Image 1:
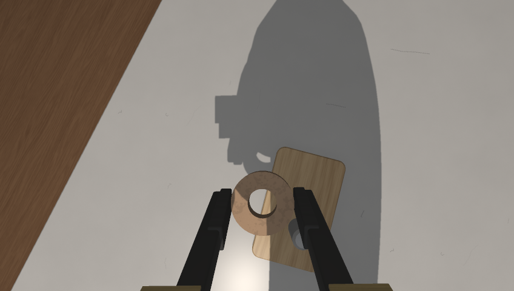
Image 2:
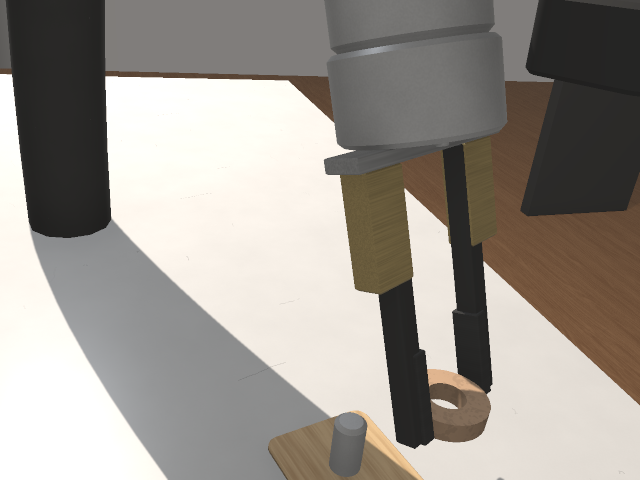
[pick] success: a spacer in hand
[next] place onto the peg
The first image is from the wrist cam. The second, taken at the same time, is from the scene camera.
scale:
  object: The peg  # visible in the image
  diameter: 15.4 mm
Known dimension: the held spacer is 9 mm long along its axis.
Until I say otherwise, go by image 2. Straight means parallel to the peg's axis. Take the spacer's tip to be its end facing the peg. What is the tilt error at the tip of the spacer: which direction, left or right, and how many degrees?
Left, 2°

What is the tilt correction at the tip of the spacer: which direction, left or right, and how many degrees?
Right, 2°

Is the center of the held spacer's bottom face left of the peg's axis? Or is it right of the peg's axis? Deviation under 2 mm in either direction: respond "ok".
right

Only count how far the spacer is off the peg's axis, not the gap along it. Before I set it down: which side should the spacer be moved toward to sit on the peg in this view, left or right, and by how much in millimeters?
Left, 39.8 millimeters

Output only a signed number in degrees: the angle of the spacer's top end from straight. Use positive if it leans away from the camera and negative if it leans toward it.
3
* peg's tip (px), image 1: (303, 240)
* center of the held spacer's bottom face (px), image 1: (263, 200)
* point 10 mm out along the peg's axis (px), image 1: (306, 245)
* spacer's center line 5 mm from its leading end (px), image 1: (262, 202)
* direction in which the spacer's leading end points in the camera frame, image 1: [0.08, 0.03, 1.00]
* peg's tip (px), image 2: (351, 420)
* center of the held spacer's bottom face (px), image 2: (442, 412)
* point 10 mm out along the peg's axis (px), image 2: (353, 404)
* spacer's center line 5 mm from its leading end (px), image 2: (444, 403)
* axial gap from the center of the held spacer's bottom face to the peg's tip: 9.6 mm
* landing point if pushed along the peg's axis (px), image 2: (438, 427)
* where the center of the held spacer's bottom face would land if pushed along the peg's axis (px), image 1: (263, 197)
